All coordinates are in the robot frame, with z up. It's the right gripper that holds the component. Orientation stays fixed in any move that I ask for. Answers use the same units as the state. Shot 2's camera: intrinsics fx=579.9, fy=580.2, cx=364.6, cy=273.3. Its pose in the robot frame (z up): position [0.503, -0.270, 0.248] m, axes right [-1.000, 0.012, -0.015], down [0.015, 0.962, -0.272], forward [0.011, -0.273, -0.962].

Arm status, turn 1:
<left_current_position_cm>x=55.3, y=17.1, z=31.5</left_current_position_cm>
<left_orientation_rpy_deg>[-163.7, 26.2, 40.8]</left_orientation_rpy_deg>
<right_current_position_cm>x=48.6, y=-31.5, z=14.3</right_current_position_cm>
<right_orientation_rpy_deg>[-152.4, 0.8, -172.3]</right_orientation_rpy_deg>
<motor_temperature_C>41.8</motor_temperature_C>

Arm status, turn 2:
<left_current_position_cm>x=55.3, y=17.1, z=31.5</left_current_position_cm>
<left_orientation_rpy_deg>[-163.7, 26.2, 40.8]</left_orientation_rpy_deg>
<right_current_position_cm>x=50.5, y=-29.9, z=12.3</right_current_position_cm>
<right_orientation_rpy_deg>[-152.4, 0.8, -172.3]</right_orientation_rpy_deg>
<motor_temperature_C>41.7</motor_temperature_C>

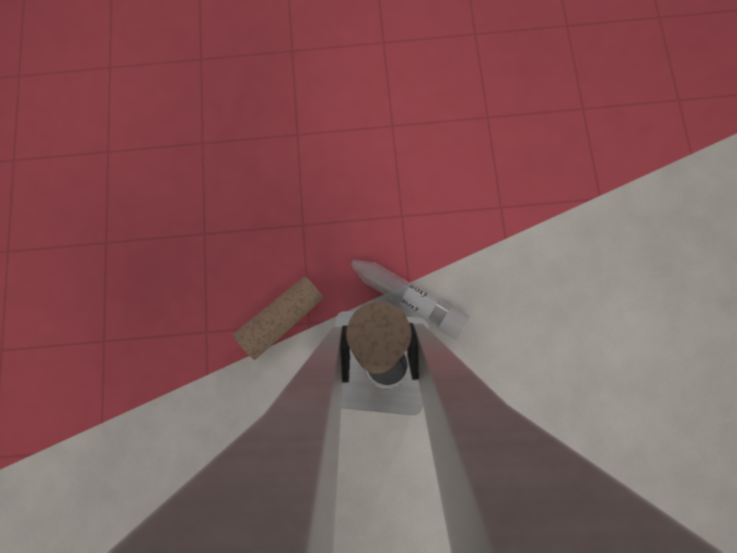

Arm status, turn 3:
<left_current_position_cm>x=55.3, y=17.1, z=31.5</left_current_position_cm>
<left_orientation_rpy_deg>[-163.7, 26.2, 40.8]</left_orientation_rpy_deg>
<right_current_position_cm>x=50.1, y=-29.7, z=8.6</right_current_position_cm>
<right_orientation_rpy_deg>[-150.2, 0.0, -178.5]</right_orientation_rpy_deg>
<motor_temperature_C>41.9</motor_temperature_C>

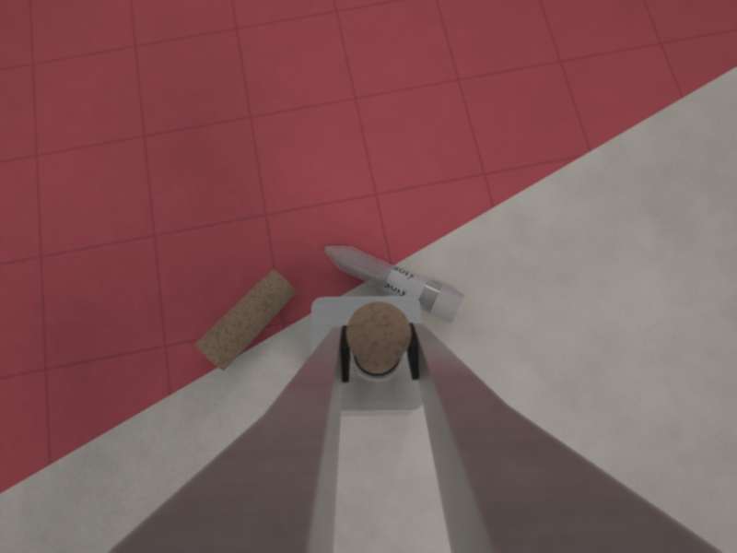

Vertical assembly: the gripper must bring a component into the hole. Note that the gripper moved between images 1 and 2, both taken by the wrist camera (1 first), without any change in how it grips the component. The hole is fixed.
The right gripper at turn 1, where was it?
x=48.6, y=-31.5, z=14.3
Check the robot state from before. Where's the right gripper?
x=50.1, y=-29.7, z=8.6
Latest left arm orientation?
[-163.7, 26.2, 40.8]
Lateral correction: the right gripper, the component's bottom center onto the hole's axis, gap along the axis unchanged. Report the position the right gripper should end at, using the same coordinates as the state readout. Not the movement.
x=50.1, y=-29.7, z=8.6
